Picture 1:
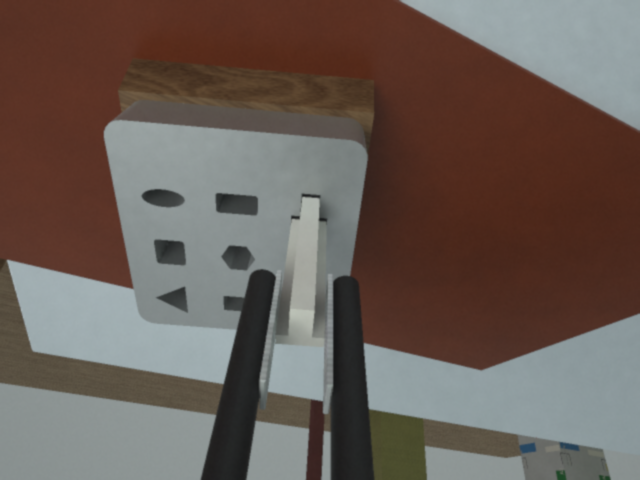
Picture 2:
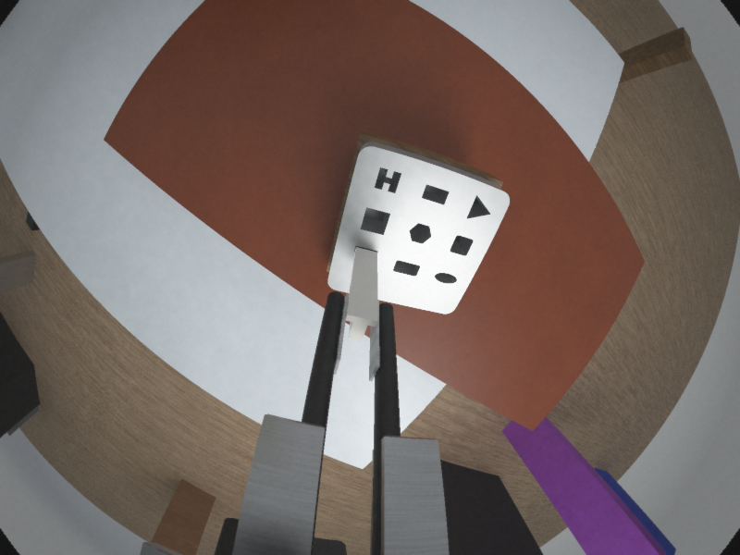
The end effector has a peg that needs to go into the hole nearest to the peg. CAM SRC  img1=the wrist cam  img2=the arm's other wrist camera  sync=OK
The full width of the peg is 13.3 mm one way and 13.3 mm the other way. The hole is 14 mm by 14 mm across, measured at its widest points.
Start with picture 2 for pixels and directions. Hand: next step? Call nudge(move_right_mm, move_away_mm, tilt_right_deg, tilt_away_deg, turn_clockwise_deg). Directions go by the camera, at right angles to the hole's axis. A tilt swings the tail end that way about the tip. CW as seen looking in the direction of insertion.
nudge(0.0, 0.3, 0, 0, 0)
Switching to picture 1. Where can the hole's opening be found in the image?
(309, 210)
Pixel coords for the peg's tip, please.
(309, 213)
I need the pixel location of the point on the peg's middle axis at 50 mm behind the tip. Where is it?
(302, 302)
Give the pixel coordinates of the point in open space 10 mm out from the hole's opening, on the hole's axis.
(308, 224)
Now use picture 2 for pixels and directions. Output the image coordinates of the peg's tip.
(364, 258)
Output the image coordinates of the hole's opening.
(364, 258)
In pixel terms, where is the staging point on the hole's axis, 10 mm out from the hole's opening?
(363, 266)
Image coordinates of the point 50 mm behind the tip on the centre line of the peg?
(359, 313)
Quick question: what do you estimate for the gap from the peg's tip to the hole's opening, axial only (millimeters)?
1.6 mm
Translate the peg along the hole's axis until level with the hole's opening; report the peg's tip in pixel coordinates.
(364, 257)
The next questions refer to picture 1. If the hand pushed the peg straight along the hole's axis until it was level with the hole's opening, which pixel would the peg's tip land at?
(310, 211)
